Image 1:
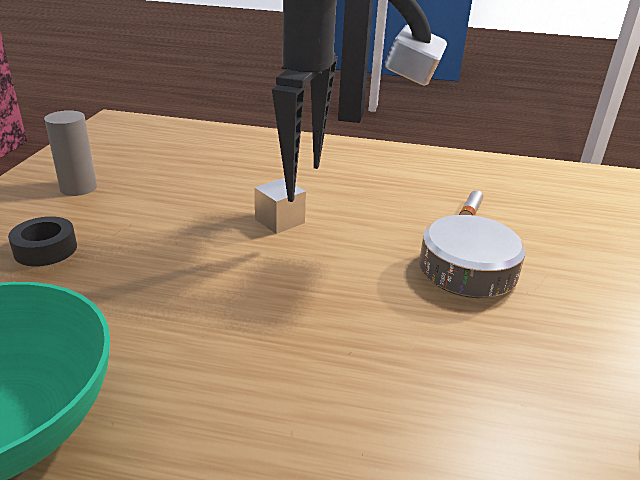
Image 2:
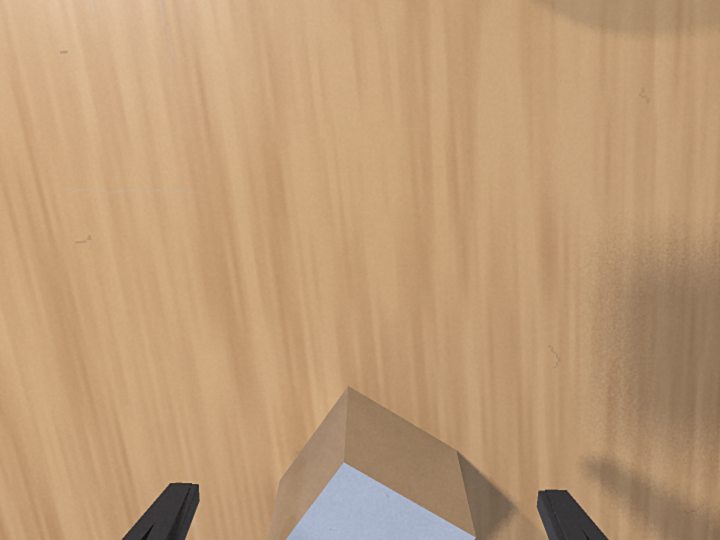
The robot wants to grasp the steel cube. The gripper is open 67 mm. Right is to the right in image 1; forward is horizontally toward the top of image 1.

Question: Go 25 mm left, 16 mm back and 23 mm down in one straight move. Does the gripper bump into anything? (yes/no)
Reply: yes
